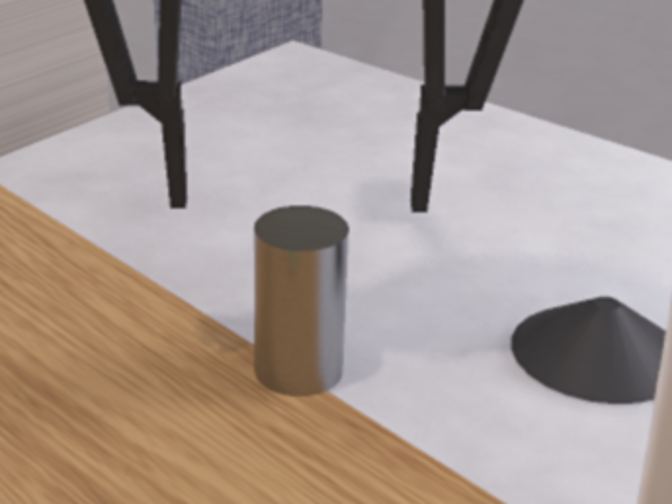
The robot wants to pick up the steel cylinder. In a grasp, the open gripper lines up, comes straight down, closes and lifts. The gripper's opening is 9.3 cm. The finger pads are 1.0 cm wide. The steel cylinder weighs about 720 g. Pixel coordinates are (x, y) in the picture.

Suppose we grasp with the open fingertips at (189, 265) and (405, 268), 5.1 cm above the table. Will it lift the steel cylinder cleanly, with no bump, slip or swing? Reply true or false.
true
